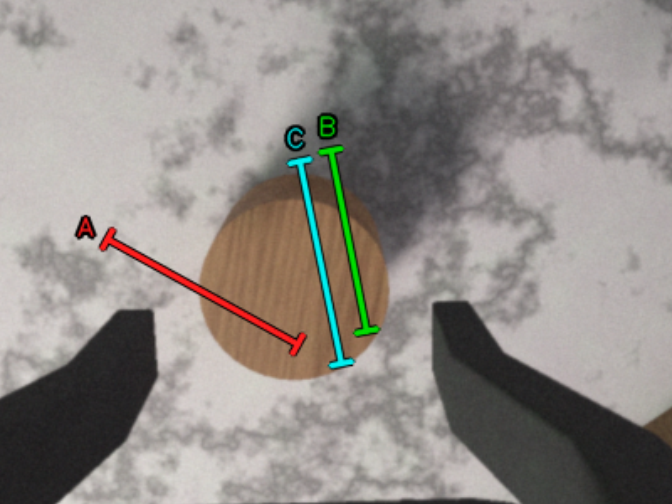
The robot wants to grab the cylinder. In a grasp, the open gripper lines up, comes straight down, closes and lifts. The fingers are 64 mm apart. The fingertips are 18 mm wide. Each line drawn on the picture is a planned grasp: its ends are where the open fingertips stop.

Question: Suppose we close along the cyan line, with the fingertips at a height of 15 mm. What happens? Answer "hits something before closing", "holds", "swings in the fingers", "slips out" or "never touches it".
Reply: holds
